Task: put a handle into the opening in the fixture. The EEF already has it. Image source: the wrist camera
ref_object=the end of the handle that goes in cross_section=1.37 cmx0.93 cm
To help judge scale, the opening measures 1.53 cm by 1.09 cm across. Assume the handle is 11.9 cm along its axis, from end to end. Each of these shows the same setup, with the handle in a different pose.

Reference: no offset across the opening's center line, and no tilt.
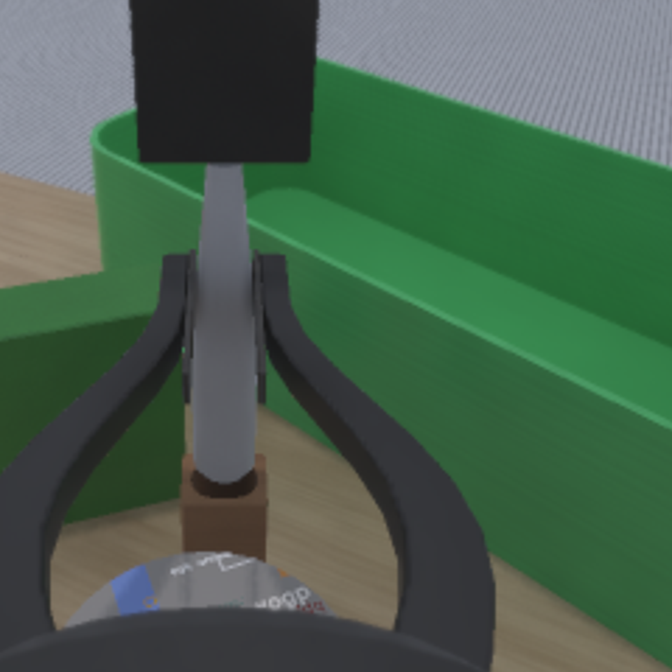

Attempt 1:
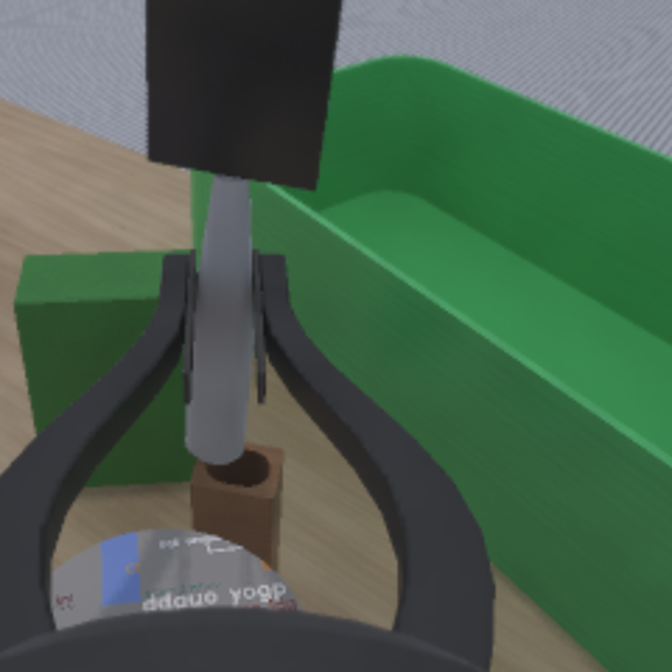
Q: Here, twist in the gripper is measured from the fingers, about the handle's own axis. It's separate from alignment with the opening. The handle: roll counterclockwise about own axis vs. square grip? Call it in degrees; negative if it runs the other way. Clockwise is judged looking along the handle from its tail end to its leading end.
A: -14

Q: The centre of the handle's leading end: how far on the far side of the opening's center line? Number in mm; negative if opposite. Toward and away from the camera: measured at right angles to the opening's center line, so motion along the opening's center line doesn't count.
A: 2.3

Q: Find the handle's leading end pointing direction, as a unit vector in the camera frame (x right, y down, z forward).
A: [-0.05, 0.78, 0.62]

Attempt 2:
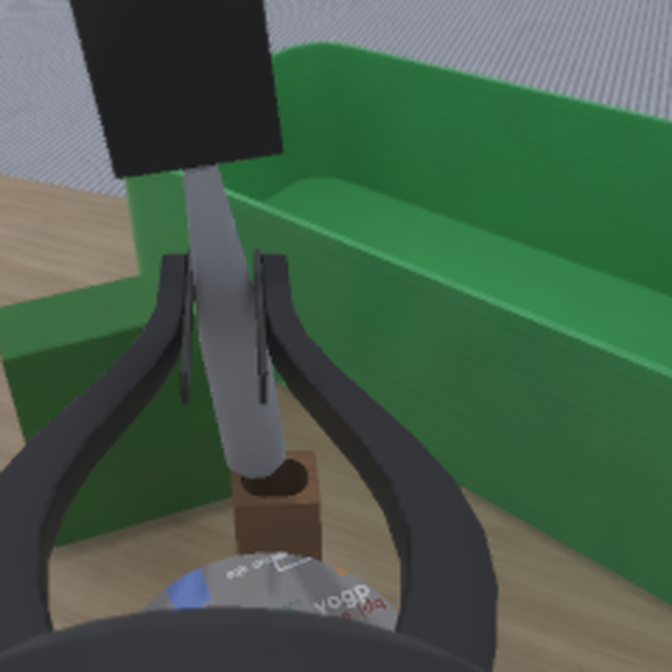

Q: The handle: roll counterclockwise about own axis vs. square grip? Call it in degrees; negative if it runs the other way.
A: 2

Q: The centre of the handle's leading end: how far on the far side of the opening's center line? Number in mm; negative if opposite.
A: 2.5

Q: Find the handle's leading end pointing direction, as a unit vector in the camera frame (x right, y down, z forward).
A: [0.15, 0.83, 0.54]

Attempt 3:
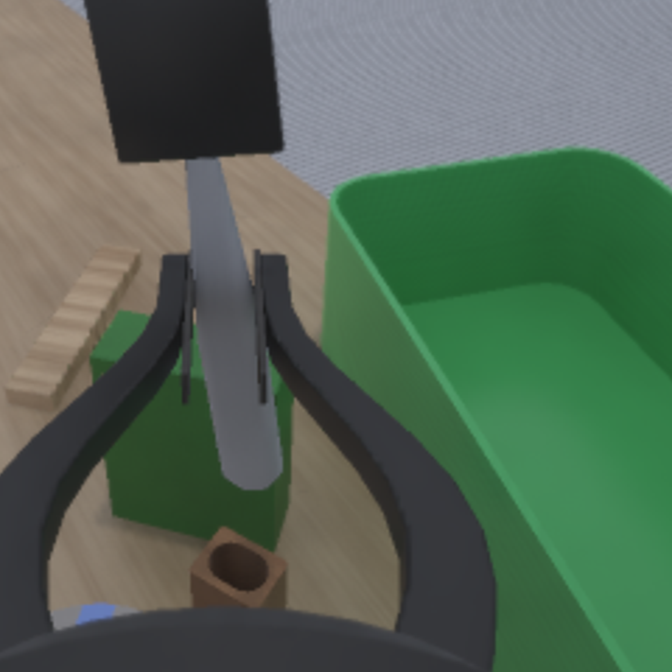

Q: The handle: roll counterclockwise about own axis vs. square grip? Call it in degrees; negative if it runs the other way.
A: -8

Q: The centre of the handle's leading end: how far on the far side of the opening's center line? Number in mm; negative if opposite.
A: 1.6

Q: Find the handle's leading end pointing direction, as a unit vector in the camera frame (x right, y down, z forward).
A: [0.14, 0.87, 0.48]

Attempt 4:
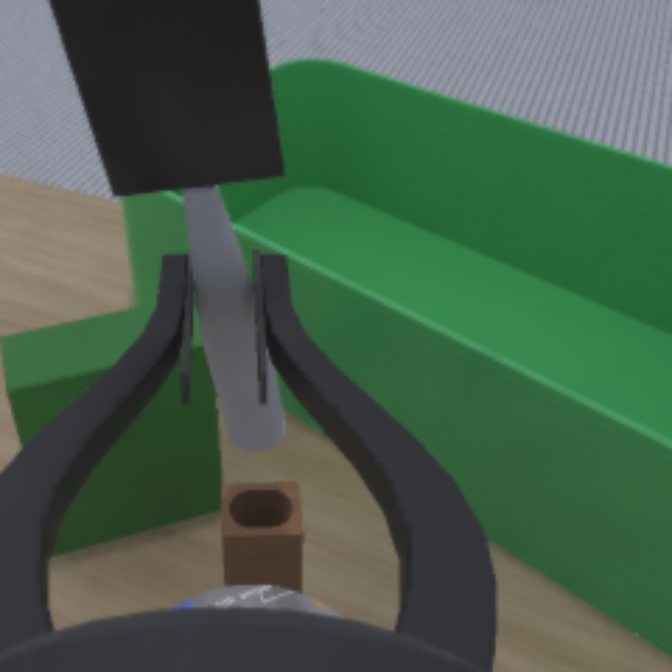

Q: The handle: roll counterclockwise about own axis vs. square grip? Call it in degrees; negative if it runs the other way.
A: 0

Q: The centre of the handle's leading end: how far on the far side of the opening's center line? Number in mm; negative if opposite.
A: 6.0

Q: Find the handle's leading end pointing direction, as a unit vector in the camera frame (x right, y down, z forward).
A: [0.16, 0.73, 0.67]

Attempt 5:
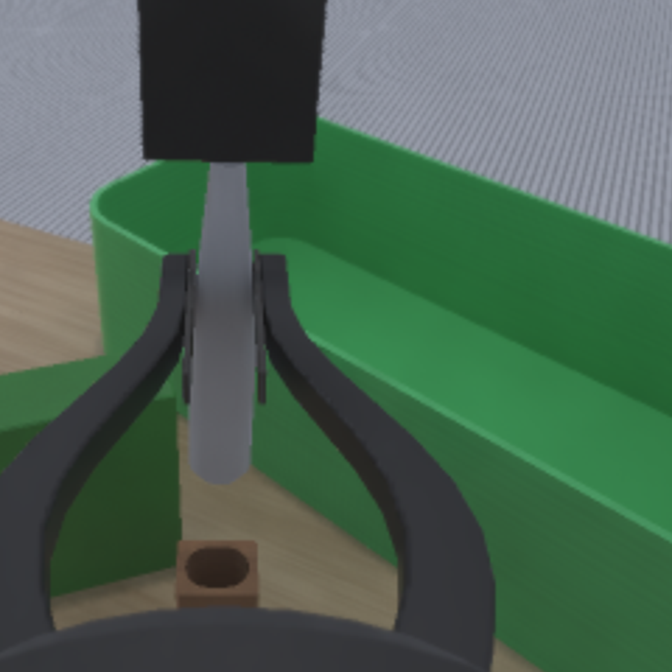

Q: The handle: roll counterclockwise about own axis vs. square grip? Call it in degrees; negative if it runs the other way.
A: 0

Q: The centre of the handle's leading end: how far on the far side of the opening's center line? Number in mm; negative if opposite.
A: 4.3

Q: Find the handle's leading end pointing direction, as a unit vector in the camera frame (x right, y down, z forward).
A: [-0.02, 0.85, 0.52]

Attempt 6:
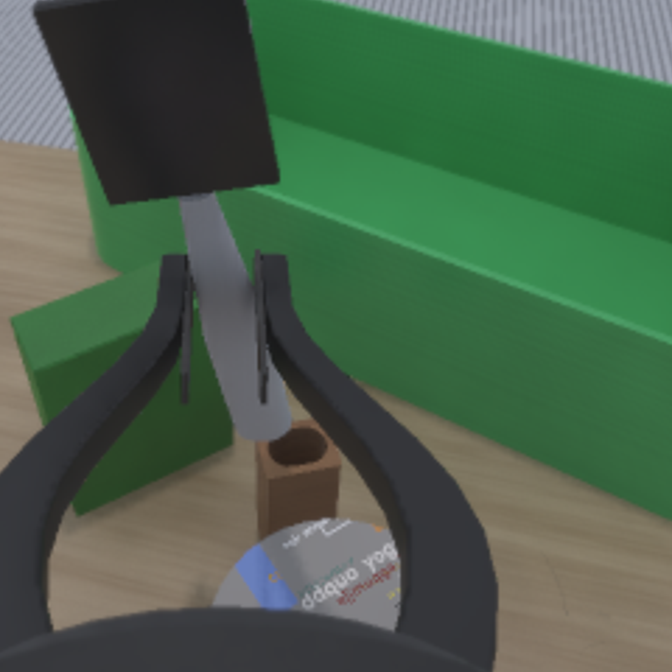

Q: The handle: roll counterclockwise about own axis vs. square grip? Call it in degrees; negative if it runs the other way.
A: -1

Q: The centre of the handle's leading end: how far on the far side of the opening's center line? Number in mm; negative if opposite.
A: -5.9

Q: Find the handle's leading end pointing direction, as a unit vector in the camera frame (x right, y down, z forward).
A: [0.19, 0.69, 0.70]
